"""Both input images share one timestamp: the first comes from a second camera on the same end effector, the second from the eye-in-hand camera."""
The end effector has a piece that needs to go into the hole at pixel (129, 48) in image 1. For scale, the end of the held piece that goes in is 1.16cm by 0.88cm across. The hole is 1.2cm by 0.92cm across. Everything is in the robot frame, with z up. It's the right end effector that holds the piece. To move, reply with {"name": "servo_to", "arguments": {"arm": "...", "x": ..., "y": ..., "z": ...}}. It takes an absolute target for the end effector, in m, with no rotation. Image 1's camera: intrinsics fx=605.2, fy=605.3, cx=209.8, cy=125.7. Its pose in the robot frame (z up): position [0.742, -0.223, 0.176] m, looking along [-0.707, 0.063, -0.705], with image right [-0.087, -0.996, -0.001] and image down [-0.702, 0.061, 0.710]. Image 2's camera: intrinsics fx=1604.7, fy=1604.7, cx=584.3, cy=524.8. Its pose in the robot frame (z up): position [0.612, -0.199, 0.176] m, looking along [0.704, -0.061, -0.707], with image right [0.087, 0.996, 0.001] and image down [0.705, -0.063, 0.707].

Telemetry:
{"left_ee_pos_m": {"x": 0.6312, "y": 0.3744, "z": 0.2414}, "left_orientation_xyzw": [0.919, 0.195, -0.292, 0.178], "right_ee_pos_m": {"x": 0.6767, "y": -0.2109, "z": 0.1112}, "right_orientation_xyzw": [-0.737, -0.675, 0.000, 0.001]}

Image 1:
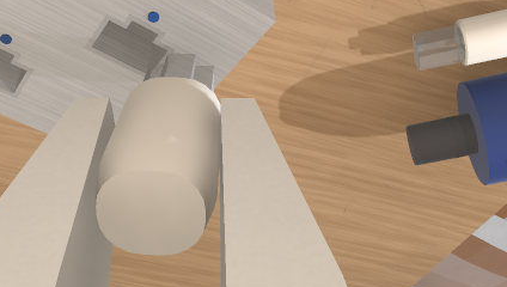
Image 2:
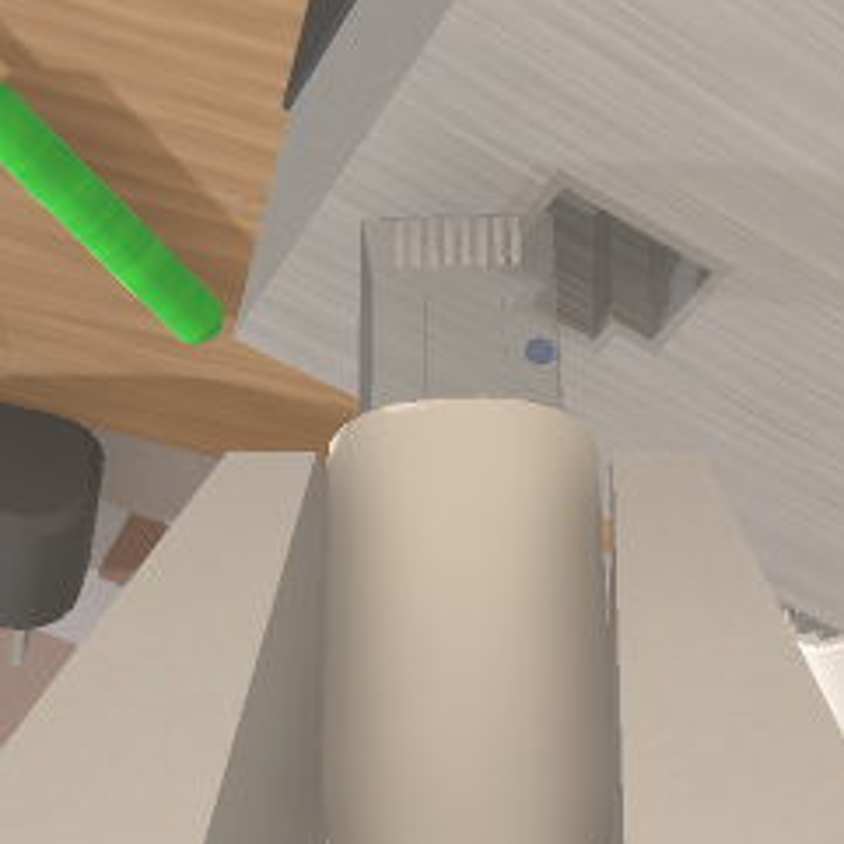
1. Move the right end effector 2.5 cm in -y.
{"name": "servo_to", "arguments": {"arm": "right", "x": 0.6767, "y": -0.2359, "z": 0.1112}}

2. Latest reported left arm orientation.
[0.919, 0.195, -0.292, 0.178]
